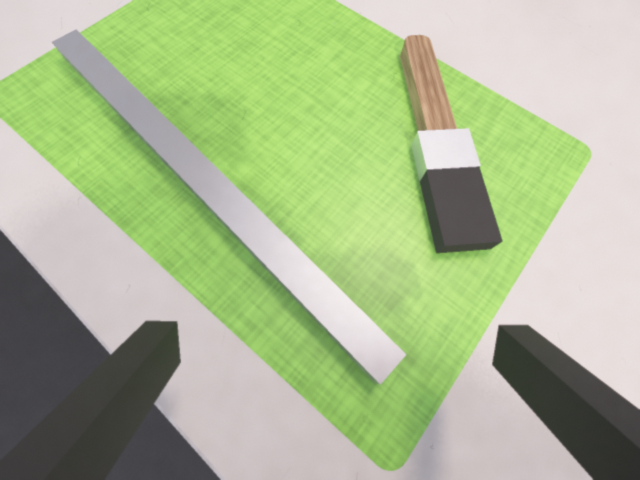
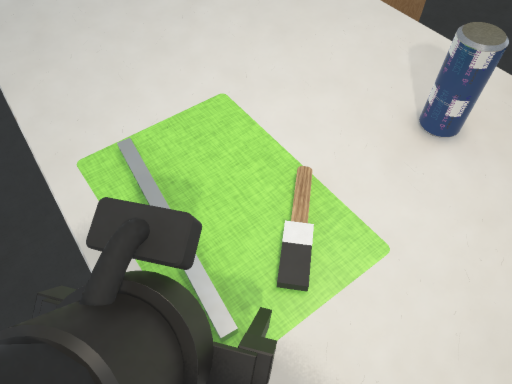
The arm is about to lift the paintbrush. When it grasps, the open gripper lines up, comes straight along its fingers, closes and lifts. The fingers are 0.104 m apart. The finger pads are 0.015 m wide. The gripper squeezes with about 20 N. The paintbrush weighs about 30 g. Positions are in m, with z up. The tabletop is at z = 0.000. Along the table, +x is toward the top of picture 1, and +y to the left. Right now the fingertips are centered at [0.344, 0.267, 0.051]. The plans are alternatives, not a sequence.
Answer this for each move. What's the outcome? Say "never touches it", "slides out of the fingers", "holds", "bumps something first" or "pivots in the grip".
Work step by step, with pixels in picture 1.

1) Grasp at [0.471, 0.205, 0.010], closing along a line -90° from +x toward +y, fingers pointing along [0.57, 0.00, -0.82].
Open fingertips: [346, 124] and [518, 127]
Their height above the table: 0.010 m
Way in: clear.
The fingers overlap it by 0.009 m from their tips.
Width at the pads: 0.030 m
Once gripped, the pads press on it head-on.
Weight: about 30 g
Center of mass: [440, 140]
The pads can hold that.
Answer: holds

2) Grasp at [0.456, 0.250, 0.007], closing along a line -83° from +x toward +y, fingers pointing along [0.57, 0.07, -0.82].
Open fingertips: [268, 154] and [443, 141]
Their height above the table: 0.007 m
Way in: a finger hits the paintbrush at [454, 149].
Answer: bumps something first
